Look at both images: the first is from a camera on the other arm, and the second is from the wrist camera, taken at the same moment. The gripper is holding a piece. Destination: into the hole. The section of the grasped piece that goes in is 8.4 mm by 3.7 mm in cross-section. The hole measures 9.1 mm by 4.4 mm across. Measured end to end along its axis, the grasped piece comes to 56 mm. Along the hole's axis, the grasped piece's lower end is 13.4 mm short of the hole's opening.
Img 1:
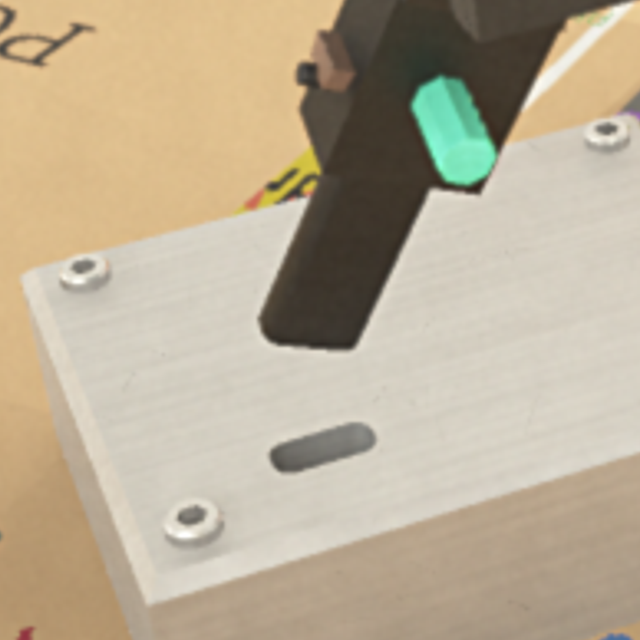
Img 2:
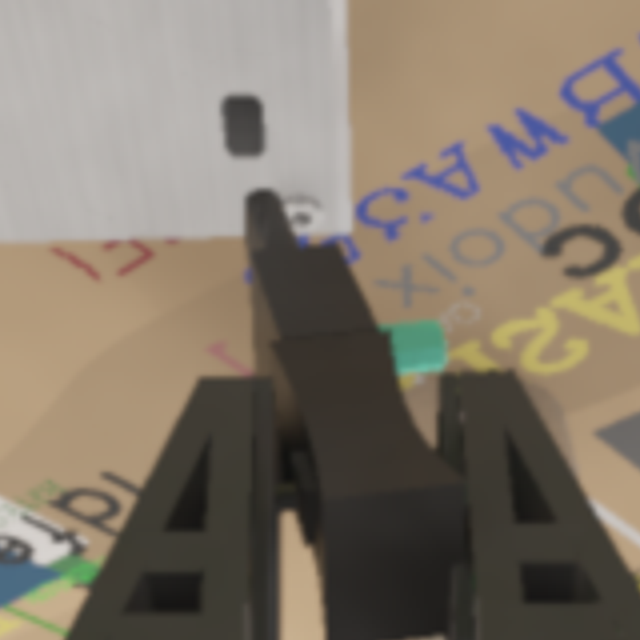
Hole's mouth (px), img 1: (323, 447)
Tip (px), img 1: (306, 334)
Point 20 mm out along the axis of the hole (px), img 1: (295, 250)
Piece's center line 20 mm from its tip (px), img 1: (395, 139)
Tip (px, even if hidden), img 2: (262, 227)
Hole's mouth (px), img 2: (243, 126)
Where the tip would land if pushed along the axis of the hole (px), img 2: (264, 129)
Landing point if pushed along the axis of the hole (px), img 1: (325, 463)
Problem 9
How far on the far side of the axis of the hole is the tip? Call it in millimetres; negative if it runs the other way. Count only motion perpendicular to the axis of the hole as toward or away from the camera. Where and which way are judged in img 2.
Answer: 0.3
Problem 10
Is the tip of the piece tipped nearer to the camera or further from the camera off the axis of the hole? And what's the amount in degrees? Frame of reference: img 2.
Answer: 24° further
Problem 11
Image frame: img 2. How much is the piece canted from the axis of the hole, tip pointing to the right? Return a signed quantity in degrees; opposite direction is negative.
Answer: -9
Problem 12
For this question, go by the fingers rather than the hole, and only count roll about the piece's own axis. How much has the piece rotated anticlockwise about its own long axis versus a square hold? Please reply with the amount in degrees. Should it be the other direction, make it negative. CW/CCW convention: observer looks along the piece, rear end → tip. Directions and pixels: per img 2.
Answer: -1
